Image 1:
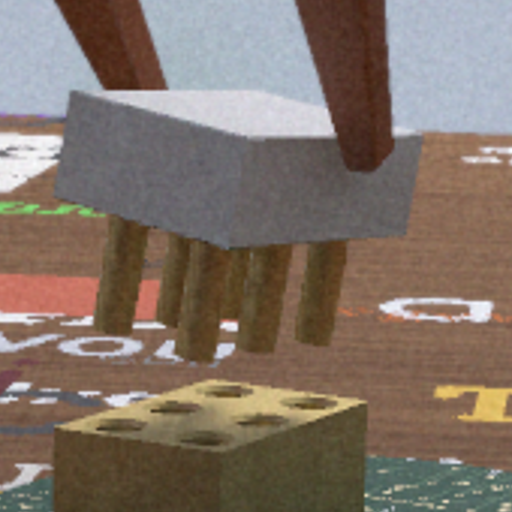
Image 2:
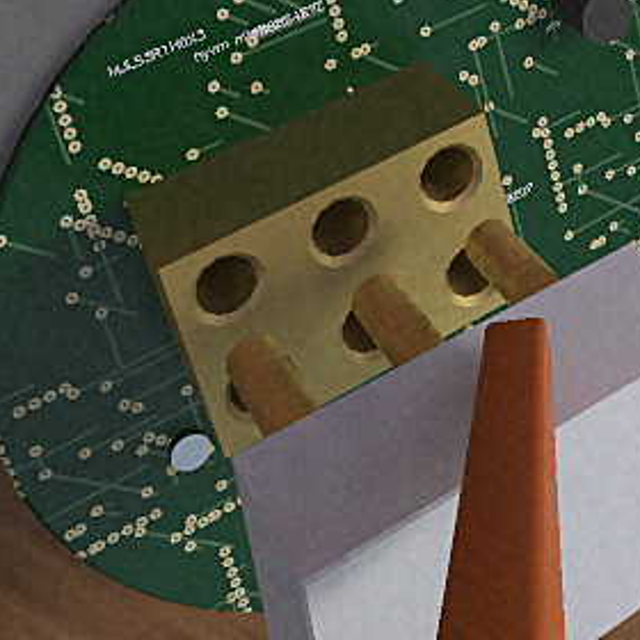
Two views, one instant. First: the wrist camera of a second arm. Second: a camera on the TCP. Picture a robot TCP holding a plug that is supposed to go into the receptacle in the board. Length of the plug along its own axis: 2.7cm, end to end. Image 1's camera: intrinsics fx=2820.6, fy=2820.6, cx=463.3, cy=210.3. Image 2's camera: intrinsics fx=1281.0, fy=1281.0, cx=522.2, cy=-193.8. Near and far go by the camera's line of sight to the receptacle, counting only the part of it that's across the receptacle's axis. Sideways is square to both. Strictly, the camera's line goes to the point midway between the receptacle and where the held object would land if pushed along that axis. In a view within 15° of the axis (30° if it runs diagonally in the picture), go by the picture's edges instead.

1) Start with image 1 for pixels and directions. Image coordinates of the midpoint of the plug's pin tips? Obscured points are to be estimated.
(213, 336)

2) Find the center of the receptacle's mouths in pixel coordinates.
(215, 413)

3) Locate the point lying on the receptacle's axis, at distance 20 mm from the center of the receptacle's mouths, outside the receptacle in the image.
(219, 248)

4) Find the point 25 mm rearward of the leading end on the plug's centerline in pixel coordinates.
(249, 129)

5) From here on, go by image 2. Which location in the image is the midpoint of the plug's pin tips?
(381, 345)

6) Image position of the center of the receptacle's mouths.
(358, 280)

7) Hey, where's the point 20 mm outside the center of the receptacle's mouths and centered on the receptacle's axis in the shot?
(442, 396)

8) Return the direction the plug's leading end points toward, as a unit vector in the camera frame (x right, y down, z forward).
[-0.55, -0.29, 0.79]

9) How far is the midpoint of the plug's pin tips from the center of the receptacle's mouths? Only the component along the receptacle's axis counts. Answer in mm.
9.7 mm

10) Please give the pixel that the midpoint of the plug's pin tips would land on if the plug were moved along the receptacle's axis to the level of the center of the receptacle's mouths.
(344, 292)

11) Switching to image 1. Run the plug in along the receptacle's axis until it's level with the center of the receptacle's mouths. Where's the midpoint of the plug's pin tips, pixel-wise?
(211, 416)

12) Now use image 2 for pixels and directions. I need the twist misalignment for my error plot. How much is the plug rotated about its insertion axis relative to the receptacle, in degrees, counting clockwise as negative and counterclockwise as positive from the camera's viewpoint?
-5°

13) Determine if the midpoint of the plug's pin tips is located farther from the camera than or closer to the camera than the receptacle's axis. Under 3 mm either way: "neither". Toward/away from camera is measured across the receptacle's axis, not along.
neither

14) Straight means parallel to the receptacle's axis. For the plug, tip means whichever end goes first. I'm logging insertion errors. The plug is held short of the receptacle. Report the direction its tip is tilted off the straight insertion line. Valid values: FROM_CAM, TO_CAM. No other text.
TO_CAM

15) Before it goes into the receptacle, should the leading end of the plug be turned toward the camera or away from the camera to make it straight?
away

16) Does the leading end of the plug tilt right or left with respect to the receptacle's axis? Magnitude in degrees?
Left, 1°

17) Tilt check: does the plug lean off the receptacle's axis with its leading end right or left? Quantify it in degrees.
Left, 1°

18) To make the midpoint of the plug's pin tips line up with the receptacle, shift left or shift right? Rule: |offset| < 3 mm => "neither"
neither

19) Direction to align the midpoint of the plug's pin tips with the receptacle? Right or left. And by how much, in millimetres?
Right, 1.7 mm

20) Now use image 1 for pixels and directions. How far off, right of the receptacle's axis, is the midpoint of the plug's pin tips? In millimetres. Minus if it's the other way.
-0.4

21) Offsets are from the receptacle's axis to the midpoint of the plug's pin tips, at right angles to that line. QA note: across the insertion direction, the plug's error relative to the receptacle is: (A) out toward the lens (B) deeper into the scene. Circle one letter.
A
